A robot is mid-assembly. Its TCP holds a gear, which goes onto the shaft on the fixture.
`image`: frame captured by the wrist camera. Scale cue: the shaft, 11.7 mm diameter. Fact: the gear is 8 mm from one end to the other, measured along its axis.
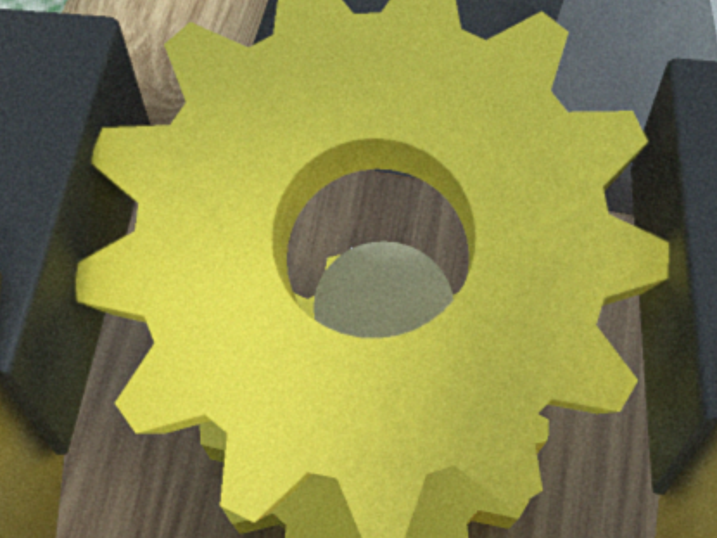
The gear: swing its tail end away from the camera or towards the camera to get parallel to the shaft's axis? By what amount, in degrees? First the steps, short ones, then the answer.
If it were straight, the gear would be seen about 23° from end-on
It's seen about 10° from end-on
Its tail end leans 23 - 10 = 13° towards the camera, so its leading end points away from the camera
Answer: away, 13 degrees
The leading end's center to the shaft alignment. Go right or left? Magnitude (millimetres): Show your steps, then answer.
Leading end at (378, 257), shaft at (384, 305)
Gap along the axis ≈ 8.6 mm
Pushed straight on, it lands at (376, 297)
Its miss has a component of 8.4 px left
Scale that way ≈ 11.96 px/mm
Offset = 8.4 / 11.96 = 0.7 mm
Answer: right, 0.7 mm
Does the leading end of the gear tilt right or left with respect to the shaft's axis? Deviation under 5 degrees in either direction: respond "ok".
ok
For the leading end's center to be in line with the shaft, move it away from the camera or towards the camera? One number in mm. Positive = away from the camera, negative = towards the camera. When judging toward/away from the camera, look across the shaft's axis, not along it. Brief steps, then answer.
Leading end at (378, 257), shaft at (384, 305)
Gap along the axis ≈ 8.6 mm
Pushed straight on, it lands at (376, 297)
Its miss has a component of 8.2 px away from the camera
Scale that way ≈ 11.23 px/mm
Offset = 8.2 / 11.23 = 0.7 mm
Answer: -0.7
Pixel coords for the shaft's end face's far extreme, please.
(387, 241)
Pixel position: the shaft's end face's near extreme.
(380, 373)
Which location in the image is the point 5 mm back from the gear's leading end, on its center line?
(375, 245)
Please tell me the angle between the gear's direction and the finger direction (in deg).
68 degrees
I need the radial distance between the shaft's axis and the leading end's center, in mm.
1.0 mm
